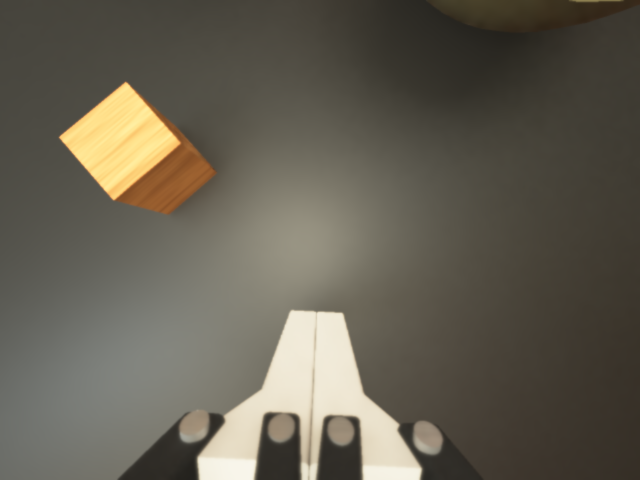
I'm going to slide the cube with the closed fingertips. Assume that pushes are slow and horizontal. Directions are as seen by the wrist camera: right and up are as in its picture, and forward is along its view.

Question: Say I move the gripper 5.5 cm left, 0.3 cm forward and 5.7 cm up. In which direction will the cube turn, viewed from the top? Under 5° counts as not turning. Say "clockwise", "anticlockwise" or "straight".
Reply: straight

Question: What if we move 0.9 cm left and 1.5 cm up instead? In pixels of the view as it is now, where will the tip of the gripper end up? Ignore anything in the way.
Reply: [289, 289]
